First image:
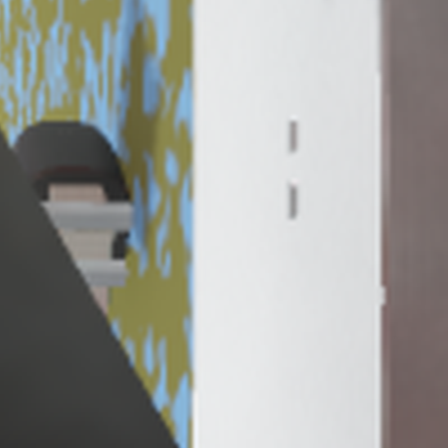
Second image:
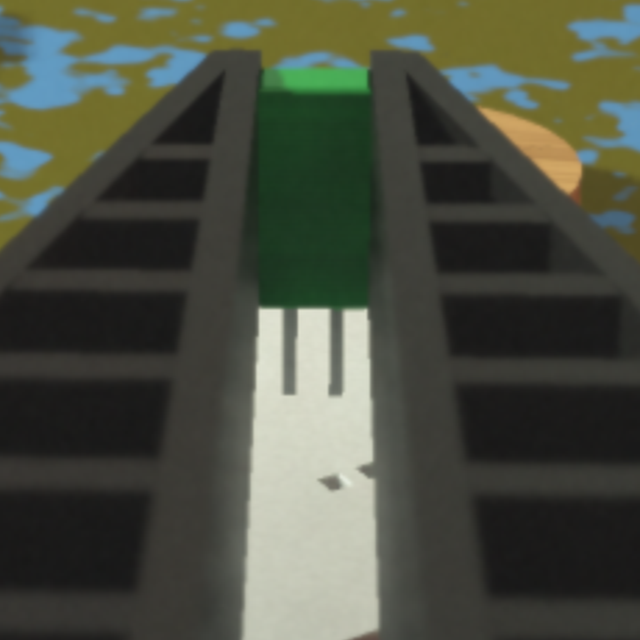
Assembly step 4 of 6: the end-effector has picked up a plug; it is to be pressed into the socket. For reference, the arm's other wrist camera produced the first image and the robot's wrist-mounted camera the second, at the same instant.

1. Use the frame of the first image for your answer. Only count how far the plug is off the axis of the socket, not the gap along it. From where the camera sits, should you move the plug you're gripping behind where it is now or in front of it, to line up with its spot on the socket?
Behind
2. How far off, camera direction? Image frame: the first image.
0.7 mm too close to the camera.
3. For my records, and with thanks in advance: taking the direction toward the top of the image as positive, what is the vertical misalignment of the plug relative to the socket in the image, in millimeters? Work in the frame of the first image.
-4.2 mm
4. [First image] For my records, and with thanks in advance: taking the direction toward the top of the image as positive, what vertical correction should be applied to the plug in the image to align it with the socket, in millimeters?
+4.2 mm
